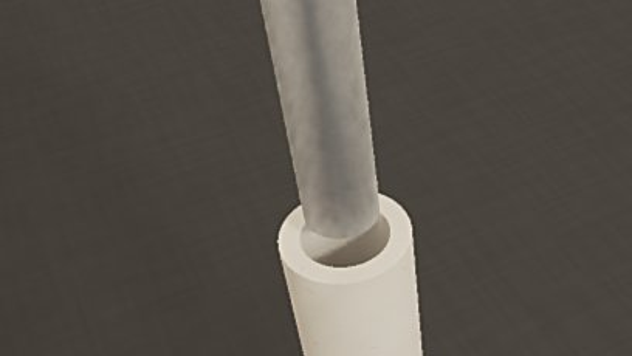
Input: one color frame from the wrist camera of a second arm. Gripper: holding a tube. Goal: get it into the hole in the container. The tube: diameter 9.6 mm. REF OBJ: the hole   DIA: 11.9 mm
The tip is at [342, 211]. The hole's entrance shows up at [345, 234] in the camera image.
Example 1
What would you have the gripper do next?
It's lined up and straight, so push it straight in.
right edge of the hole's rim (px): [390, 227]
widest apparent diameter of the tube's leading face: 76 px
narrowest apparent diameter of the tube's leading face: 52 px
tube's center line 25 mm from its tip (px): [315, 43]
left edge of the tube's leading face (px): [304, 217]
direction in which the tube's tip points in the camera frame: [0.01, 0.69, 0.72]
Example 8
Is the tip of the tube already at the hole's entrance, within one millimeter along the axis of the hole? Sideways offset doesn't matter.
no
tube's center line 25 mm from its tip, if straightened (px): [315, 43]
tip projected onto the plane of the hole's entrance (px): [345, 236]
